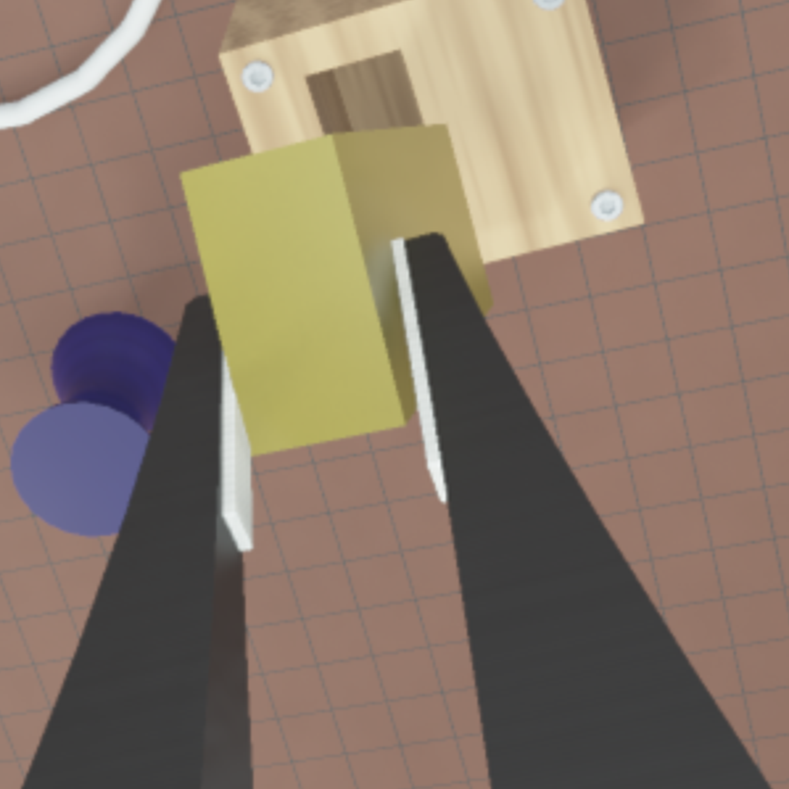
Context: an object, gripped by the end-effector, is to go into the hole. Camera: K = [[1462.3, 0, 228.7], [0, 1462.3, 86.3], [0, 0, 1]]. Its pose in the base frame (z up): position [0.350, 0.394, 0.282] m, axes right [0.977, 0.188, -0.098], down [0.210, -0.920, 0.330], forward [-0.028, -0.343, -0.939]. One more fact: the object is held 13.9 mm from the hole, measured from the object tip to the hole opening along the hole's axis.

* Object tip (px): [420, 225]
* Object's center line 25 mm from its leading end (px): [396, 237]
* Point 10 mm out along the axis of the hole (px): [378, 165]
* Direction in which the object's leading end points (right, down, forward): [0.27, 0.01, 0.96]
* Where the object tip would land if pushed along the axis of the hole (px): [418, 192]
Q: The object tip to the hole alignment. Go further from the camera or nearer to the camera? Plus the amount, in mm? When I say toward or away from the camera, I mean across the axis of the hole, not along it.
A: Nearer, 9.5 mm
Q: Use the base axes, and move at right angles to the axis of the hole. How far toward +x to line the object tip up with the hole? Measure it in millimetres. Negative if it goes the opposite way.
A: -9.0
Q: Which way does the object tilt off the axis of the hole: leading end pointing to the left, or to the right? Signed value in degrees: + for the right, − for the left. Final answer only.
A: 9
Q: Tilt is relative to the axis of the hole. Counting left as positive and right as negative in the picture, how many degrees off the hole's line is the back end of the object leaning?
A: 9°
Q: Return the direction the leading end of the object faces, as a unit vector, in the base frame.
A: [0.24, -0.29, -0.93]
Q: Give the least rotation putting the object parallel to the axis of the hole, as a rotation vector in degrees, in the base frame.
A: [17, 14, 0]
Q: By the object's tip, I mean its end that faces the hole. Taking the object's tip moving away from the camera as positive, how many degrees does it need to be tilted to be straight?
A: -20°
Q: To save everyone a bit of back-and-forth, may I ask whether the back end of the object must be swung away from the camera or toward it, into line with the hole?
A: Away
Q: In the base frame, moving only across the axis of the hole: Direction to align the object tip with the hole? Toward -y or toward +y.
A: +y
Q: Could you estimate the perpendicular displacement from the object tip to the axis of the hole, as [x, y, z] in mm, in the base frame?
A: [-9.0, 7.5, 0.0]
